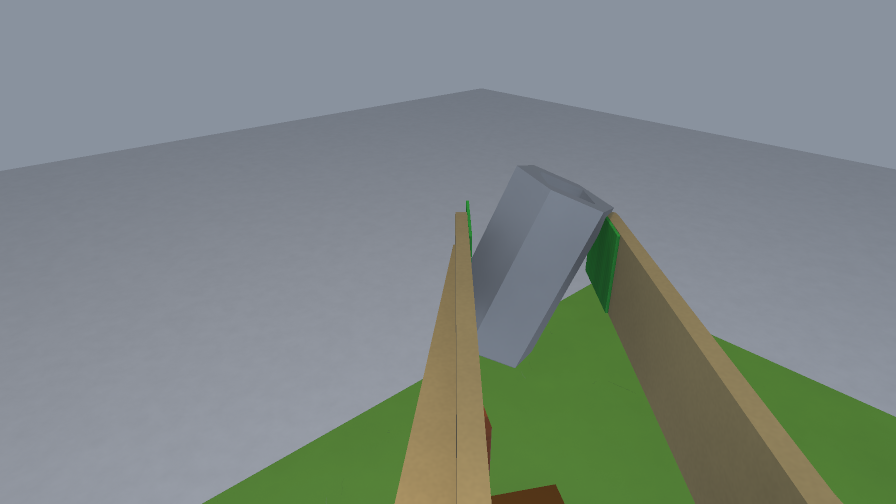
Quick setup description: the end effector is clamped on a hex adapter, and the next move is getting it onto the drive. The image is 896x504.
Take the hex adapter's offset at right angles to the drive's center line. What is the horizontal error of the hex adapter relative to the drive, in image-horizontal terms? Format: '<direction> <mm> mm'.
right 5.1 mm
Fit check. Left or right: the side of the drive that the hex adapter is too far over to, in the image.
Right
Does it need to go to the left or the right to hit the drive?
left
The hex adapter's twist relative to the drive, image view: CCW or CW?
CW
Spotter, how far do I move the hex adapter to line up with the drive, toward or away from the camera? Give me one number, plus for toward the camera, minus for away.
-1.8 mm
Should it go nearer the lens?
No
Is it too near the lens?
Yes
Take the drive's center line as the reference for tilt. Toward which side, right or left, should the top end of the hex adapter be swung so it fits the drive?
left
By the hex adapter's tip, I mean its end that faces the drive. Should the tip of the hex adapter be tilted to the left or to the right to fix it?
The tip should be tilted to the right.
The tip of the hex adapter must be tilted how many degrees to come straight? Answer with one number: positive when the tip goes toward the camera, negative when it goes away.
-6°
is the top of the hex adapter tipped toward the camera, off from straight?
no
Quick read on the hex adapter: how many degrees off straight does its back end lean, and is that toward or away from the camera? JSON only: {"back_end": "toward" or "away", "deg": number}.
{"back_end": "away", "deg": 6}
